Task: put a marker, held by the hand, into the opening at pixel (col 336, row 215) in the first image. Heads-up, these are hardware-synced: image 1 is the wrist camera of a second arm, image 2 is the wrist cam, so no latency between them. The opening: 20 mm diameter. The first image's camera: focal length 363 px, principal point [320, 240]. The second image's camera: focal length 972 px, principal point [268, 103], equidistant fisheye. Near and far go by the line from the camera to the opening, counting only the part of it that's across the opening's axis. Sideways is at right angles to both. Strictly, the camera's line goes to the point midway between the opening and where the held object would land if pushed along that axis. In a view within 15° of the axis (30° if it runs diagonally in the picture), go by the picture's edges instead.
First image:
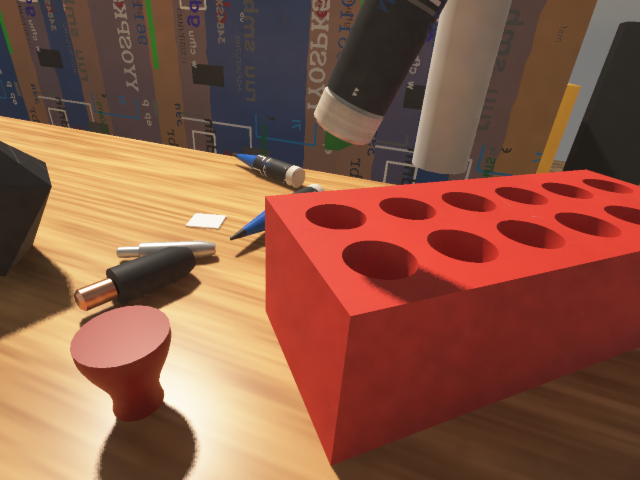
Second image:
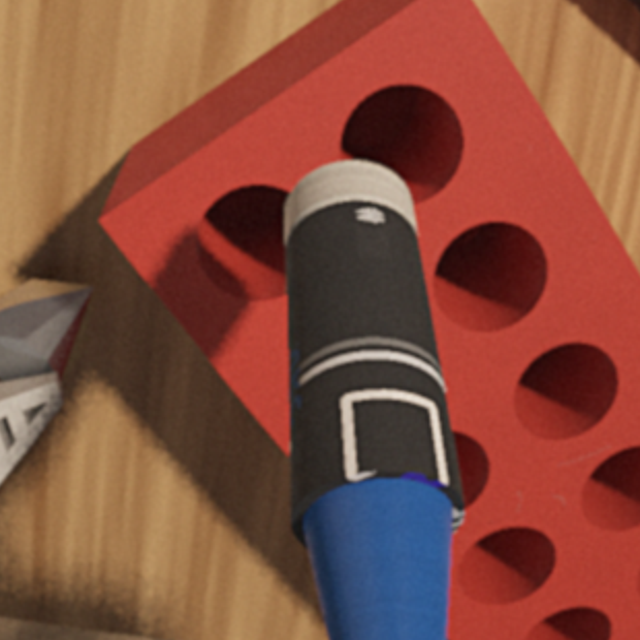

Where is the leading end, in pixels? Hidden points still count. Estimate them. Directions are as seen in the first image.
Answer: [341, 130]

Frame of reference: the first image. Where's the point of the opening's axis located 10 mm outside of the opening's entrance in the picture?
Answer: [338, 186]

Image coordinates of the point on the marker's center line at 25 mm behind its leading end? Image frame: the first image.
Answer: [390, 28]

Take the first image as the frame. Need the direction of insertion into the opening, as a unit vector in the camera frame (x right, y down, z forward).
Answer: [-0.07, 0.88, 0.47]

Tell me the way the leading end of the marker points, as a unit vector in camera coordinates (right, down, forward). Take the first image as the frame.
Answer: [-0.41, 0.75, 0.52]

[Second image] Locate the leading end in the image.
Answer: [348, 207]

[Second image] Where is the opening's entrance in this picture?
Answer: [402, 145]

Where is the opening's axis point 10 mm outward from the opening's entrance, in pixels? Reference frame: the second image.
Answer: [413, 161]

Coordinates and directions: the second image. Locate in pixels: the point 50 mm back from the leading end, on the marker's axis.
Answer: [380, 550]

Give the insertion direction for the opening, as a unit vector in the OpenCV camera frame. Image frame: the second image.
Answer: [-0.03, -0.19, 0.98]

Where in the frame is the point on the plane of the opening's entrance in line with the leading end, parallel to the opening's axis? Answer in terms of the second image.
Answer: [327, 152]

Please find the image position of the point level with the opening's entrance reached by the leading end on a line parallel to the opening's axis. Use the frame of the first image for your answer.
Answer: [331, 231]

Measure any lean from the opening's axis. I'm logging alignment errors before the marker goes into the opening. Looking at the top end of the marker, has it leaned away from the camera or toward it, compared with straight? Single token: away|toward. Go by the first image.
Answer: toward

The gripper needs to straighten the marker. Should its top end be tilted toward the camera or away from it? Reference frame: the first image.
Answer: away

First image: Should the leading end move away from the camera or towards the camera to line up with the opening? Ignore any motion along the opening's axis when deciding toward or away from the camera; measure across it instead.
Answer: away

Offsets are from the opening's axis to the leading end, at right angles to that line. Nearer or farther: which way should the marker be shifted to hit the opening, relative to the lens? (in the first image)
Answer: Farther

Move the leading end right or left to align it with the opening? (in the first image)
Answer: right
